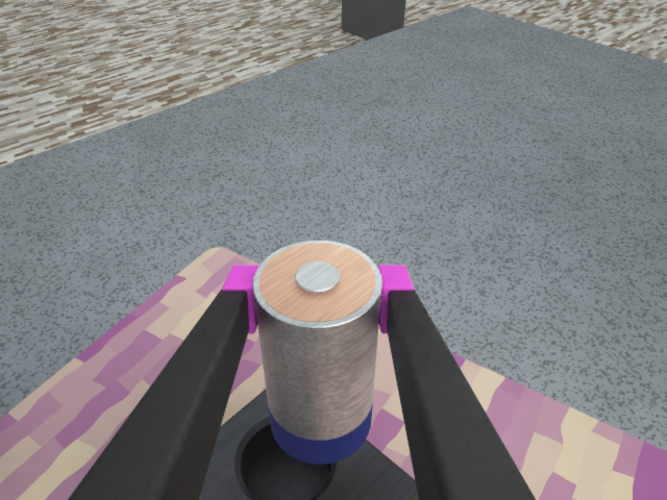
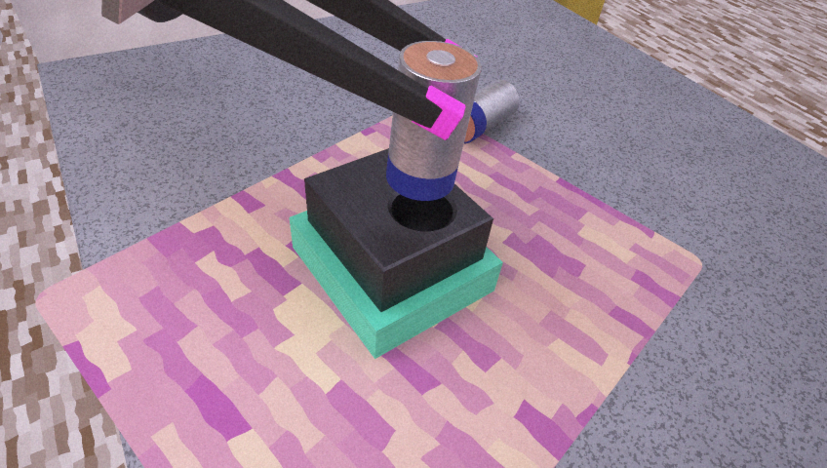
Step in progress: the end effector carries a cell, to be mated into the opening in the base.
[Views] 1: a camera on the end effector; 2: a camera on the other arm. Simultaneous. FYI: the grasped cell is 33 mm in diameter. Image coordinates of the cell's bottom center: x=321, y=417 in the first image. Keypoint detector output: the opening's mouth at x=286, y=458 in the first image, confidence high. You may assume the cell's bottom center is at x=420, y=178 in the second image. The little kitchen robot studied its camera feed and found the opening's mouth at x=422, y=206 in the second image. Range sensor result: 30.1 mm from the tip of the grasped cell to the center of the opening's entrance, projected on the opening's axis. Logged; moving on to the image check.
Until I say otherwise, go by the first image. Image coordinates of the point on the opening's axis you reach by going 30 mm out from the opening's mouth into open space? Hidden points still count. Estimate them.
x=280, y=413
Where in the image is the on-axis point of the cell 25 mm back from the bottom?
x=319, y=368
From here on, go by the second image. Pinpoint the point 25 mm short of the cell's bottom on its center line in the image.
x=427, y=134
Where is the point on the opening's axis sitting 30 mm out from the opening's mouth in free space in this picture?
x=428, y=162
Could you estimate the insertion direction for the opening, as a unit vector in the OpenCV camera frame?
[-0.08, 0.70, 0.71]
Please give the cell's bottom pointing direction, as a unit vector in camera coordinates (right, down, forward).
[-0.12, 0.69, 0.71]
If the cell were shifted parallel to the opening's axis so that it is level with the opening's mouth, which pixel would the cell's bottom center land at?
x=415, y=222
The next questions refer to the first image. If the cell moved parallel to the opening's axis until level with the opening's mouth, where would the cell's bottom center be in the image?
x=322, y=462
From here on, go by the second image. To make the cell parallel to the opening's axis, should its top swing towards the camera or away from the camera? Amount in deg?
0°
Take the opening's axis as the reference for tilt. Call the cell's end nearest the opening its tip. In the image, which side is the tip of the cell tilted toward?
Left
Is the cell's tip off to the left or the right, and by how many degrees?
The left, 2°
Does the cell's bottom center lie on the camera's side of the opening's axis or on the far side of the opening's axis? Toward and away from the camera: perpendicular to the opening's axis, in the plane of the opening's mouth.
Camera's side
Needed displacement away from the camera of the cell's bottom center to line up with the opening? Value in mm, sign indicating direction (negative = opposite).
13
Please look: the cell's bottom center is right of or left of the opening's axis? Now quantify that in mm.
3 mm left
